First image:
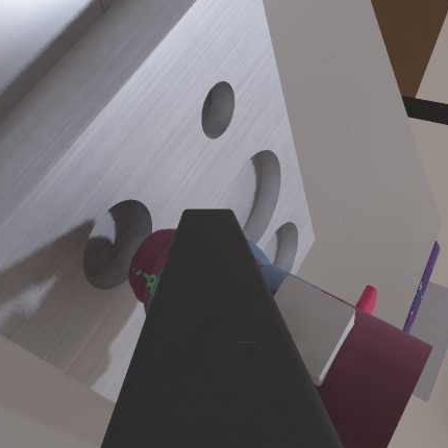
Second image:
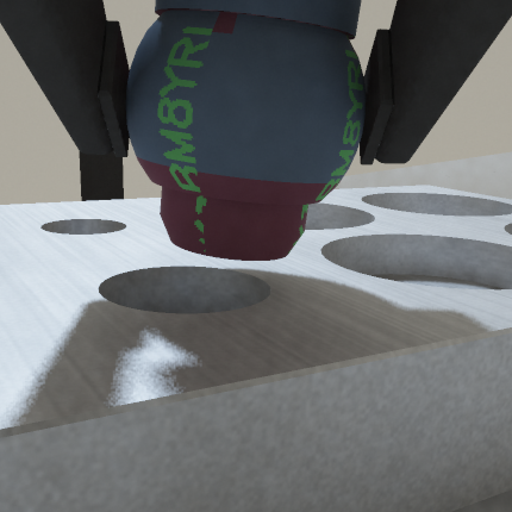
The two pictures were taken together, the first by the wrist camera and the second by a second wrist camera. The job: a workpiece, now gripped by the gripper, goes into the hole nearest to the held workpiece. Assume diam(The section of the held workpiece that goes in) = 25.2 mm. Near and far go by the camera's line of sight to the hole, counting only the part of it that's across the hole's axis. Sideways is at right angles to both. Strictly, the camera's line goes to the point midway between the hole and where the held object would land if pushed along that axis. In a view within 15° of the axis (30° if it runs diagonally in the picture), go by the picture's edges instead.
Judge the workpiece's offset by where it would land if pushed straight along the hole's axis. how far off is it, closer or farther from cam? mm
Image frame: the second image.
farther, 7.0 mm

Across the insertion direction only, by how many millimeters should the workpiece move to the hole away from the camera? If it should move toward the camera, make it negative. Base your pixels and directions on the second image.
-7.0 mm

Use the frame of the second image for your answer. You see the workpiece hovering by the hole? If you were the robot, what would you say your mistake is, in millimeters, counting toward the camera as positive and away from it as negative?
-7.0 mm

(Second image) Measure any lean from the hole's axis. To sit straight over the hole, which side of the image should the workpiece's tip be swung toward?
Right

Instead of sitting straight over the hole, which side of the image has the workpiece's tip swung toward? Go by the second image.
Left

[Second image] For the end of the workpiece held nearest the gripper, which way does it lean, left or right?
right

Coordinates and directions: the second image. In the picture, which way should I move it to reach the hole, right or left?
left

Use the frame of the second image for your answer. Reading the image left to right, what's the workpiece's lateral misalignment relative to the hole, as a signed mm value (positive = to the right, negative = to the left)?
+7.4 mm

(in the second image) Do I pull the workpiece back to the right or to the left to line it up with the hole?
left
